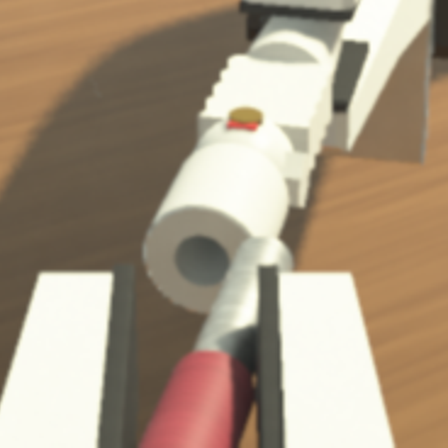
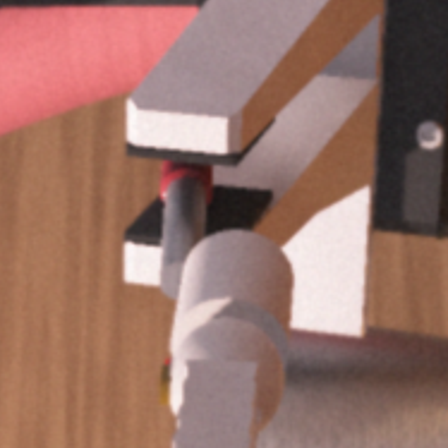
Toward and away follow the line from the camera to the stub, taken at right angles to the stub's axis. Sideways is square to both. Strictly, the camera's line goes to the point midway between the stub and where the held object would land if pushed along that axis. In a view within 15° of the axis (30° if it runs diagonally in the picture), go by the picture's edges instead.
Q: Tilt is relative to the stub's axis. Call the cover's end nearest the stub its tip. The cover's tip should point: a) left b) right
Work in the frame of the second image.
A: a
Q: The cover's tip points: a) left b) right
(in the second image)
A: b
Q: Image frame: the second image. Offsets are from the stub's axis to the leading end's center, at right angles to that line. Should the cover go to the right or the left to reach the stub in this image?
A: The left
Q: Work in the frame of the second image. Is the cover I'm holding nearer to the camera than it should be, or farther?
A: It's nearer than it should be.
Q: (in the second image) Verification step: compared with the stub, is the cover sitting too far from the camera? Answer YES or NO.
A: NO
